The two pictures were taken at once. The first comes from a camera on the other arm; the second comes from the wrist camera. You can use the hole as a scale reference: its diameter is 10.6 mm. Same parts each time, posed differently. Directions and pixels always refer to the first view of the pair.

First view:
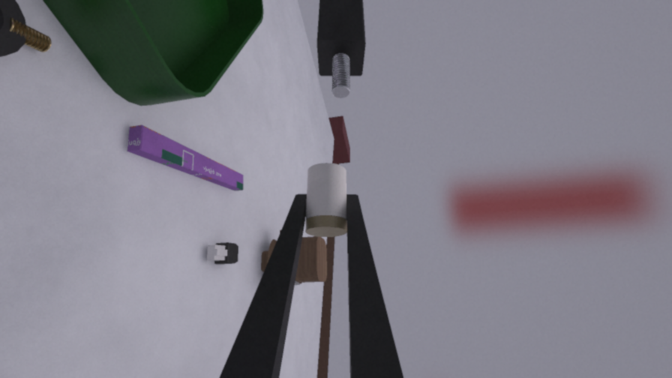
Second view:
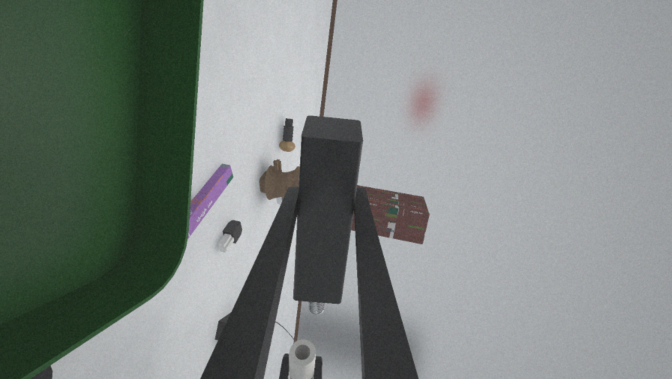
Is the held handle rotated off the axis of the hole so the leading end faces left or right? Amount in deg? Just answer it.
left, 1°
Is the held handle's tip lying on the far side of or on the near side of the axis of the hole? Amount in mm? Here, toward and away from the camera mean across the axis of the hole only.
far side, 1.3 mm
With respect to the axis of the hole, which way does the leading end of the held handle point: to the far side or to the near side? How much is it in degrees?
0°
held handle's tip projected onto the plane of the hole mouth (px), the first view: (341, 172)
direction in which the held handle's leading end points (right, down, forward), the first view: [-0.01, 0.93, -0.38]
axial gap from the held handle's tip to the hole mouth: 47.7 mm

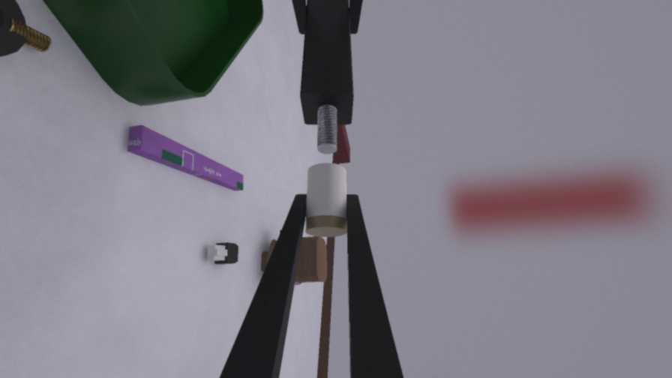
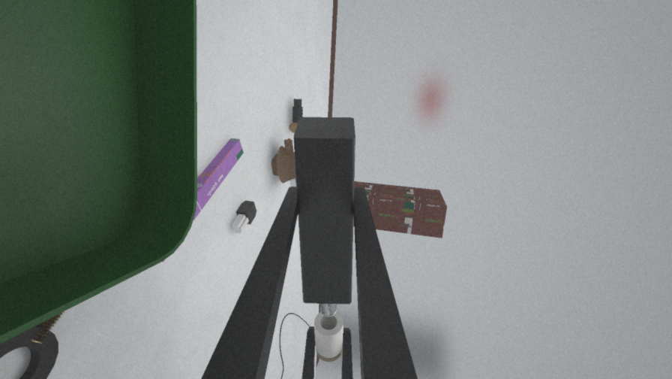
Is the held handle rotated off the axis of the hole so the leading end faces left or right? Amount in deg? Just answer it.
0°
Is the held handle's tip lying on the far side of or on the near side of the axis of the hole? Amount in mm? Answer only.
0.0 mm
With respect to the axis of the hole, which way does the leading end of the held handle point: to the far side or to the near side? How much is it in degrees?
0°
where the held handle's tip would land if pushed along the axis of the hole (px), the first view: (326, 171)
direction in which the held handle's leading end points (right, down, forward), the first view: [0.00, 0.93, -0.38]
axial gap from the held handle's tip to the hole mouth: 11.9 mm

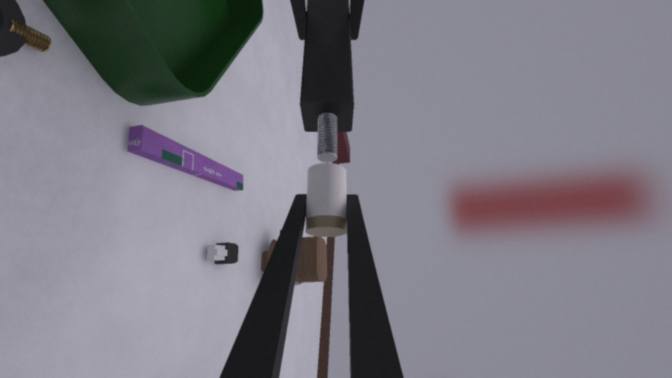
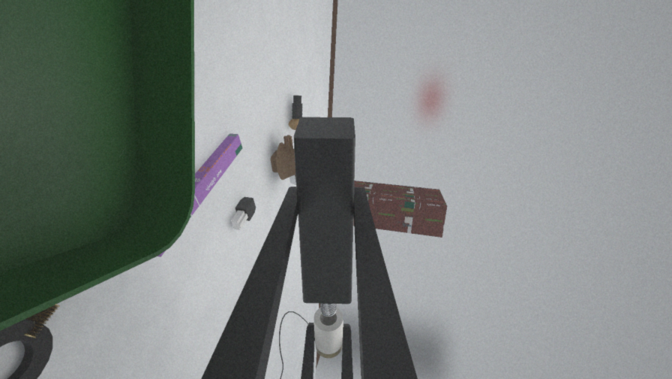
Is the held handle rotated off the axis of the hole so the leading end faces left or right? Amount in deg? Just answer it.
0°
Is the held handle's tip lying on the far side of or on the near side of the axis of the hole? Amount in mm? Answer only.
far side, 0.3 mm
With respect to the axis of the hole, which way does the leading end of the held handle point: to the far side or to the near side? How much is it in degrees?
0°
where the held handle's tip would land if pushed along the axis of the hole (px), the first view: (327, 171)
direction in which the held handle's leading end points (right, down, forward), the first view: [0.00, 0.93, -0.38]
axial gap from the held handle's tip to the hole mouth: 7.3 mm

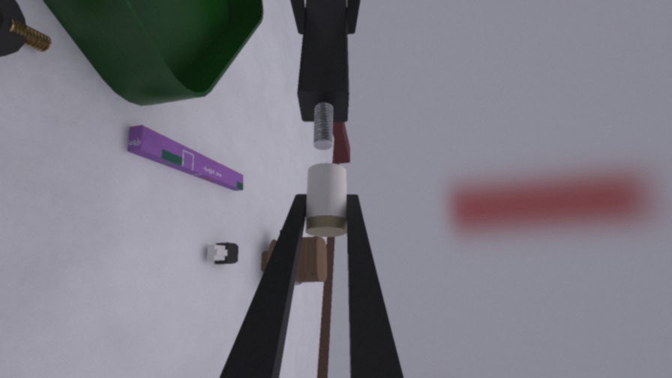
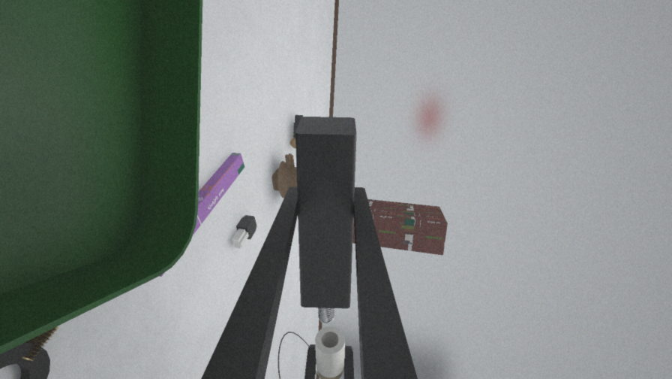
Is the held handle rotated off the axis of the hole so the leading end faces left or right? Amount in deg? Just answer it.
left, 1°
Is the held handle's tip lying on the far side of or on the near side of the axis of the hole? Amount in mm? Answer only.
far side, 3.7 mm
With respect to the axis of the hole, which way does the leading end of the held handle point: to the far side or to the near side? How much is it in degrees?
0°
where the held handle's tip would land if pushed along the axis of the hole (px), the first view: (322, 174)
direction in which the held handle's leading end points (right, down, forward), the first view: [-0.01, 0.93, -0.38]
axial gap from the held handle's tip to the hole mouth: 16.3 mm

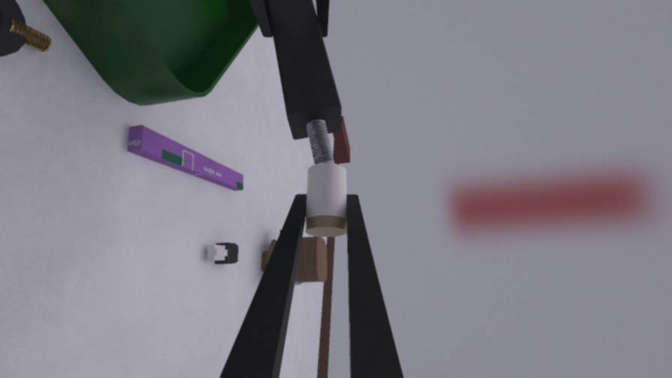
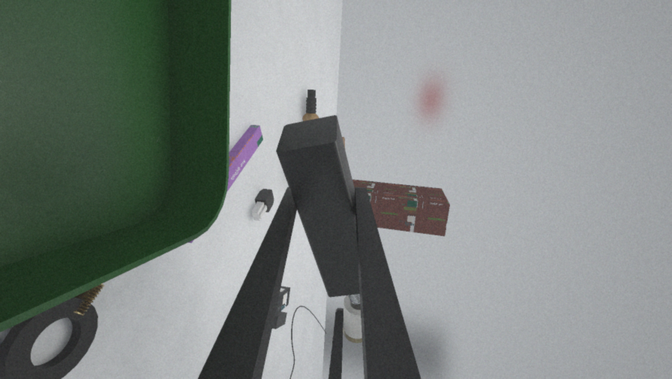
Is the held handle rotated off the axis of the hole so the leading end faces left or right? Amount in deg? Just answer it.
right, 12°
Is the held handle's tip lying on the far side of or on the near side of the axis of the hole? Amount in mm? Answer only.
far side, 1.2 mm
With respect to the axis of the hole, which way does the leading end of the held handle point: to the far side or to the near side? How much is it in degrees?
far side, 5°
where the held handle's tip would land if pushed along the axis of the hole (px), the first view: (325, 172)
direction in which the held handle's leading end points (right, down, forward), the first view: [0.21, 0.94, -0.28]
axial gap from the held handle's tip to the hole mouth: 3.3 mm

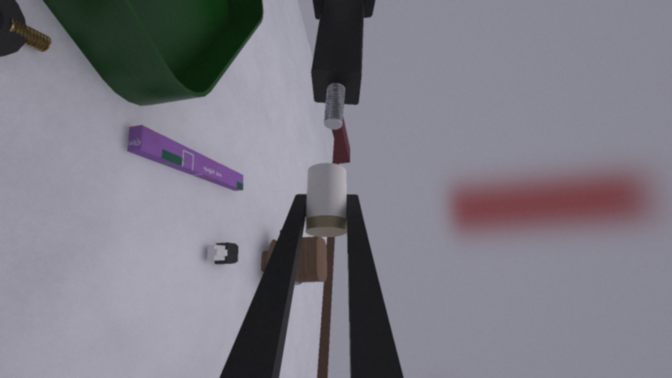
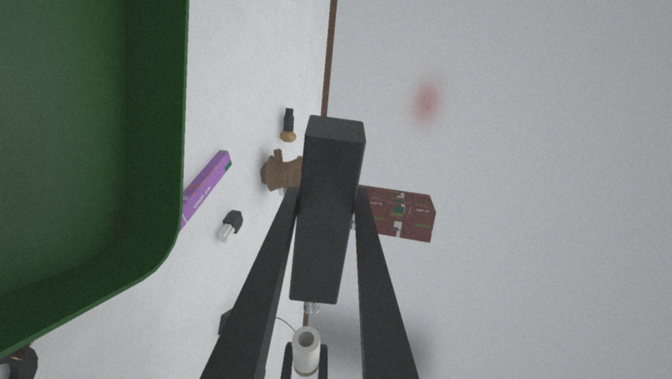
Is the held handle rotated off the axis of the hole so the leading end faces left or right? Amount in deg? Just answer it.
left, 4°
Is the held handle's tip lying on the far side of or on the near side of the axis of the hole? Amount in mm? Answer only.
far side, 2.6 mm
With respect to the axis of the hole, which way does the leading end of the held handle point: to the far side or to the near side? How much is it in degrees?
0°
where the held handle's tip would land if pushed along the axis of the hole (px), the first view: (332, 174)
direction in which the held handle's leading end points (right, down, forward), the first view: [-0.08, 0.92, -0.37]
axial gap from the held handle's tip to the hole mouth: 28.2 mm
